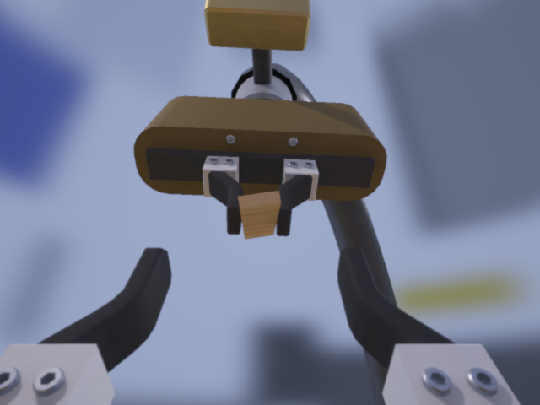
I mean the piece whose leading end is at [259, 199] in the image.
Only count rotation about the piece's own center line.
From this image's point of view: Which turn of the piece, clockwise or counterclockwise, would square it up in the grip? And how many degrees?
11° clockwise
